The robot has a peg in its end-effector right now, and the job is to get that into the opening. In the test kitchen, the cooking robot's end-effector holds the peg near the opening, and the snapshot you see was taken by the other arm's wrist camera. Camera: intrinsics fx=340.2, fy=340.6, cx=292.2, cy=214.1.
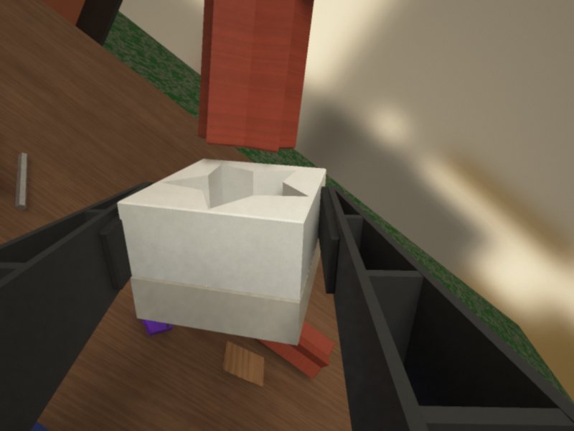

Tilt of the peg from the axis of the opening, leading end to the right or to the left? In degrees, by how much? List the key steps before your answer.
Leading end at (245, 144)
30 mm back along its center line: (253, 58)
If it were straight, that would be at (244, 56)
The difference has a component of 9.3 px to the right
At about 2.91 px/mm, that's 9.3 / 2.91 = 3.2 mm
Its rear end leans asin(3.2 / 30) = 6° that way, so its leading end points to the left
=> left, 6 deg
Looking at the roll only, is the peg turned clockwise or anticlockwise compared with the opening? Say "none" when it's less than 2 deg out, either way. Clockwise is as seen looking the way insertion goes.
clockwise
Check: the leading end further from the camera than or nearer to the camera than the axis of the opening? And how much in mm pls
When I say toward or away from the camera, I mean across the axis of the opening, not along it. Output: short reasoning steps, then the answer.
Leading end at (245, 144), opening at (240, 182)
Gap along the axis ≈ 5.2 mm
Pushed straight in, it lands at (246, 158)
Its miss has a component of 23.0 px further from the camera
Scale that way ≈ 0.76 px/mm
Offset = 23.0 / 0.76 = 30.3 mm
=> further, 30.3 mm
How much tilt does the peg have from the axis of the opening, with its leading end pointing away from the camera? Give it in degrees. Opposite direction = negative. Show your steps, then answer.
If it were straight, the peg would be seen about 79° from end-on
It's seen about 85° from end-on
Its rear end leans 85 - 79 = 6° further from the camera, so its leading end points nearer to the camera
=> -6
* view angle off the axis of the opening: 73 deg
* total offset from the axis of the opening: 30.5 mm
